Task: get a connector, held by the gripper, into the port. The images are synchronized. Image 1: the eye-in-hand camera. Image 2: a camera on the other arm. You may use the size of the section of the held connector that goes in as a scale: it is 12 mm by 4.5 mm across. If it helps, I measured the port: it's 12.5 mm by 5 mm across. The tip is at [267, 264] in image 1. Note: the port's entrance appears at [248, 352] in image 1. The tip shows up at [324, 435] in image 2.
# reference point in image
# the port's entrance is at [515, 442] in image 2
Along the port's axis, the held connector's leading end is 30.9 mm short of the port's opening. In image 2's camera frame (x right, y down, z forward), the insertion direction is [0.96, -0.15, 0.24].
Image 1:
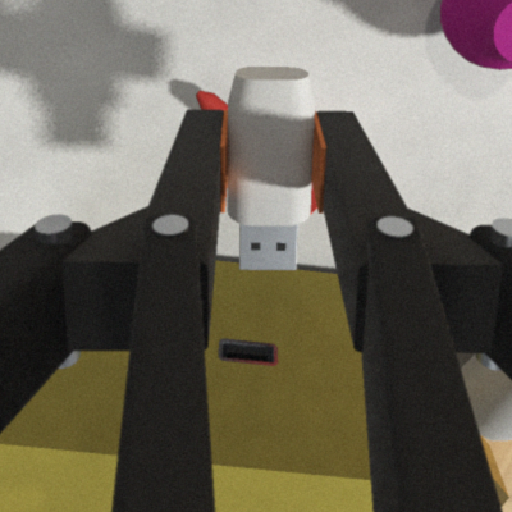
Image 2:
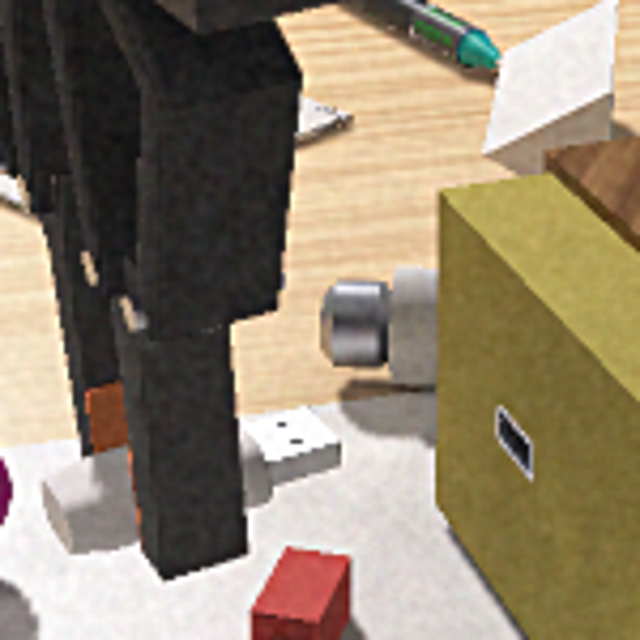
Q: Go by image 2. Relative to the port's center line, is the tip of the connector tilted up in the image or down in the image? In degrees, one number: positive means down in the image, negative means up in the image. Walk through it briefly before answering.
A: Tip at [324, 435]
30 mm back along its center line: [138, 492]
If it were straight, that would be at [130, 470]
The difference has a component of 22.8 px down in the image
At about 6.86 px/mm, that's 22.8 / 6.86 = 3.3 mm
Its rear end leans asin(3.3 / 30) = 6° that way, so its tip points up in the image
Answer: -6
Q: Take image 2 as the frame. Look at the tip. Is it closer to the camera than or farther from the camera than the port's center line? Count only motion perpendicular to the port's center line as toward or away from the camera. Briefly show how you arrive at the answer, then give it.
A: Image 2: tip at [324, 435], port at [515, 442]
Image 1: tip at [267, 264], port at [248, 352]
Let g be the gap along the axis, d the offset away from image 2's camera, and s the offset downward in image 2
s ≈ -6.1 mm
In image 2 it looks 27.8 mm out along the axis: 0.94 g + 0.34 d = 27.8
In image 1 it looks 1.0 mm across the axis (right is positive): 0.78 d - 0.62 s = 1.0
Solving: g = 30.9 mm, d = -3.6 mm
Answer: closer
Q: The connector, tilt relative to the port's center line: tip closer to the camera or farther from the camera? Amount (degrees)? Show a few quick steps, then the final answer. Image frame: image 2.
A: If it were straight, the connector would be seen about 75° from end-on
It's seen about 71° from end-on
Its rear end leans 75 - 71 = 4° closer to the camera, so its tip points farther from the camera
Answer: 4° farther
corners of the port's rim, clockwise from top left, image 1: [222, 341], [273, 346], [274, 363], [221, 357]
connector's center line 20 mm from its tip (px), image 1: [269, 178]
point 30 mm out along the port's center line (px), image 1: [265, 246]
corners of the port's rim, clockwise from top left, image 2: [500, 409], [531, 447], [530, 475], [499, 436]
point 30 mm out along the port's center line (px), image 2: [331, 475]
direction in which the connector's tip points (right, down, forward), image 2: [0.92, -0.25, 0.32]
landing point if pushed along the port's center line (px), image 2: [516, 401]
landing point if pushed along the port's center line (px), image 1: [248, 376]
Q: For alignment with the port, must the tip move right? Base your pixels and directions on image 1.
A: no
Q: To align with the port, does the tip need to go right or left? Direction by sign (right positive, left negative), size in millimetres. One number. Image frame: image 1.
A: -1.0
